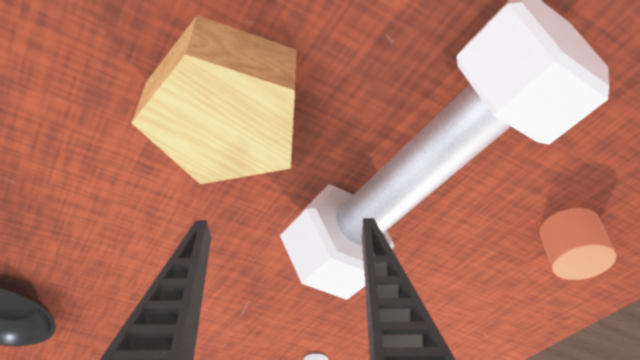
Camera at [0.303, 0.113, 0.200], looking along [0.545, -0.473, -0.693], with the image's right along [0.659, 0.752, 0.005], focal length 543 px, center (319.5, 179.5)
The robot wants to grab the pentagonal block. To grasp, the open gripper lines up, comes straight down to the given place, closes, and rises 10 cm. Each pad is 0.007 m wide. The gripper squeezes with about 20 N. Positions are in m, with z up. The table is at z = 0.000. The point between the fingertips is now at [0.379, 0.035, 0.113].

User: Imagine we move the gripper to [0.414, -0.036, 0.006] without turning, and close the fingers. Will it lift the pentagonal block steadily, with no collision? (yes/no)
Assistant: no
